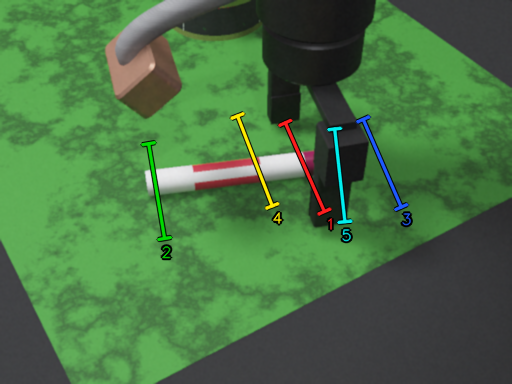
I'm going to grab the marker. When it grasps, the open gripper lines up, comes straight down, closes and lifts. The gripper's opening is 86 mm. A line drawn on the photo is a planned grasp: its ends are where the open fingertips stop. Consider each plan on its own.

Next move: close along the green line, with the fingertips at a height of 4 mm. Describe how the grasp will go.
It's held firmly, and lifts cleanly.

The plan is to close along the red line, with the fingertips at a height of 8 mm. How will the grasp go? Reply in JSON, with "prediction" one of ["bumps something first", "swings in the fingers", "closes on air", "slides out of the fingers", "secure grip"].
{"prediction": "secure grip"}

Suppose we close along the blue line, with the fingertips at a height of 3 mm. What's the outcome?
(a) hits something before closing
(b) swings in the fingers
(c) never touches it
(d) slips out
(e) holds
c

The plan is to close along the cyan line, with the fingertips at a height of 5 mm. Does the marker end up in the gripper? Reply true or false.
true
